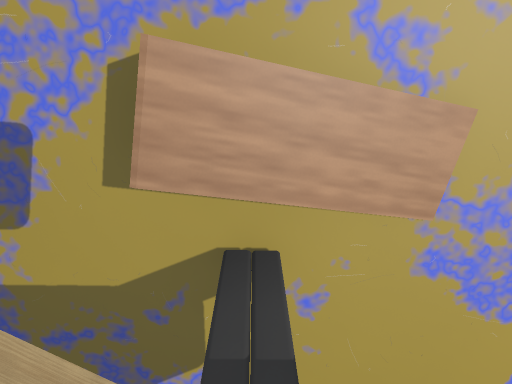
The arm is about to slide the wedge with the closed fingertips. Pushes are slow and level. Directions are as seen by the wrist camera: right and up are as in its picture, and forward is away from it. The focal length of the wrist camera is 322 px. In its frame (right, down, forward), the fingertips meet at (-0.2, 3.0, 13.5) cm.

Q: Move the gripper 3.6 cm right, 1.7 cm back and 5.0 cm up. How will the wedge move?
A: It slides, and turns counterclockwise by about 35° (seen from above).
